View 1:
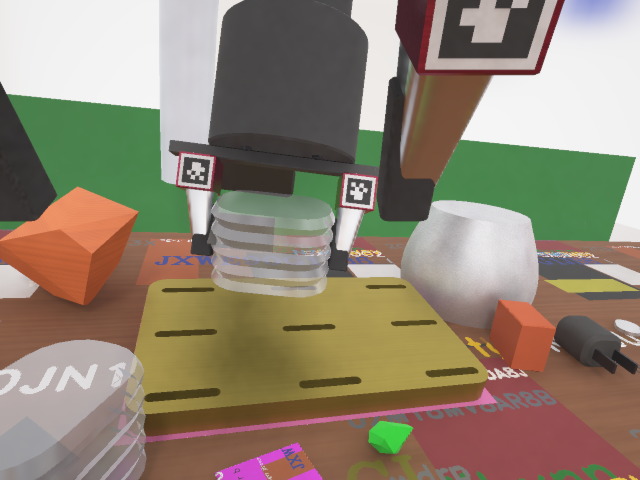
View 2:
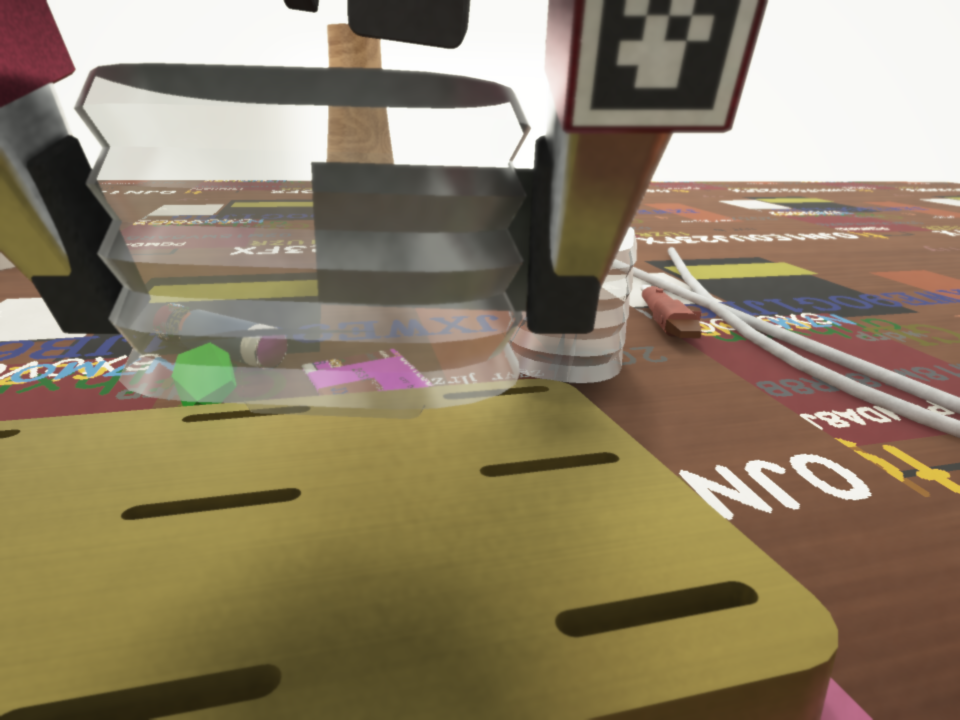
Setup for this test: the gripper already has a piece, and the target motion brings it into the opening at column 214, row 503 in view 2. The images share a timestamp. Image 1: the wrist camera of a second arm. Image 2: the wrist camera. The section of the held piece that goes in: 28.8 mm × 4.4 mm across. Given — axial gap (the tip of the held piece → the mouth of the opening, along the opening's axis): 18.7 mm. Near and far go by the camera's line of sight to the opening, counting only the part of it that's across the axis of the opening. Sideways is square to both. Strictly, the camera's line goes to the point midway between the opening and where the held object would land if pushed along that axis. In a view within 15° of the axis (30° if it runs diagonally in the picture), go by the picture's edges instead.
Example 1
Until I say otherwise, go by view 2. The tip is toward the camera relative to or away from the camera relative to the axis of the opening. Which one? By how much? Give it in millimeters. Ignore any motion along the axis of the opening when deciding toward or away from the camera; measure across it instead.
11.3 mm toward
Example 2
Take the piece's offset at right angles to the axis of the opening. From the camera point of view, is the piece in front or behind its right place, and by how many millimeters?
In front, 11.3 mm
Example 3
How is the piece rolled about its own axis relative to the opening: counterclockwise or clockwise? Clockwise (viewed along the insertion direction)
clockwise
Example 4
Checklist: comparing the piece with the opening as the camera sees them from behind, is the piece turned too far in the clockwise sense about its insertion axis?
Yes
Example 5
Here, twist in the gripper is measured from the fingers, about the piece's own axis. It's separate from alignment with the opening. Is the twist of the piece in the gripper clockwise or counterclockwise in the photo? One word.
clockwise
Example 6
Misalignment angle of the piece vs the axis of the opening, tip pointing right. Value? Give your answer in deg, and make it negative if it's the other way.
-1
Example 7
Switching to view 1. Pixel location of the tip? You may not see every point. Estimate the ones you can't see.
(269, 289)
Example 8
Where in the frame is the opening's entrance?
(309, 327)
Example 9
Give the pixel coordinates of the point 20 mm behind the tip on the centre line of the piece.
(271, 255)
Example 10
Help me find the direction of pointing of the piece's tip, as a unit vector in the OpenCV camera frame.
[-0.11, 0.91, 0.39]
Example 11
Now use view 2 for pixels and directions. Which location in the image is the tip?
(335, 410)
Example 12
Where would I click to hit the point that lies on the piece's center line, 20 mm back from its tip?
(329, 286)
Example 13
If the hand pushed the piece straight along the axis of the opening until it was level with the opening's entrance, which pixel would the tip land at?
(343, 512)
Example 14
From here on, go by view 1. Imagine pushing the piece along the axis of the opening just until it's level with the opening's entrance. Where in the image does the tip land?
(266, 320)
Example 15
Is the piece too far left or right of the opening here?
left
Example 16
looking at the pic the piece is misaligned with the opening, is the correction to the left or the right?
to the right
